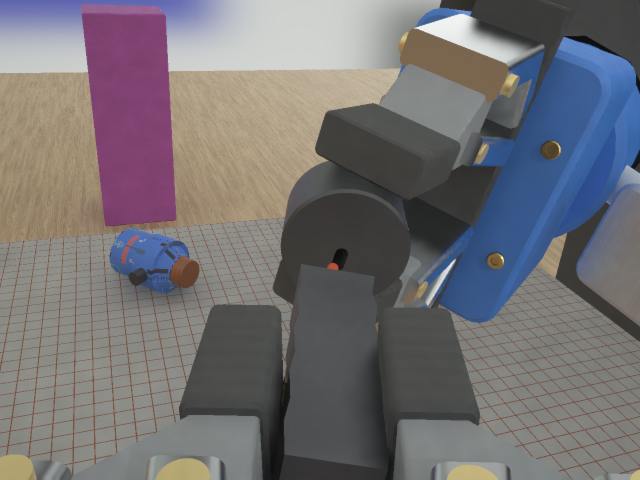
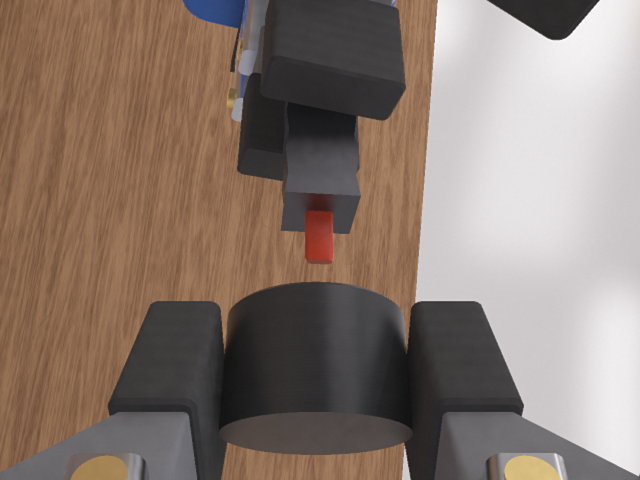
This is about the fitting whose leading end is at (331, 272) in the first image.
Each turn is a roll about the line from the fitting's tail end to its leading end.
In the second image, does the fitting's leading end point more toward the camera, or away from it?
Toward

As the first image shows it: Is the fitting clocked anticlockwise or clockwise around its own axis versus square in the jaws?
Clockwise

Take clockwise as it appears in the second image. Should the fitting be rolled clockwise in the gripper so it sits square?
Yes

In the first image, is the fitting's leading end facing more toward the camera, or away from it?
Away

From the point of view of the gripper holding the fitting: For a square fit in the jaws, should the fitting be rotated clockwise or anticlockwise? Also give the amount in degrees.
10.0° anticlockwise

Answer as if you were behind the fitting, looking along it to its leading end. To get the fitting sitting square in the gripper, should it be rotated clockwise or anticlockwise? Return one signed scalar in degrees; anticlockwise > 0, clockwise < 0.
10.0
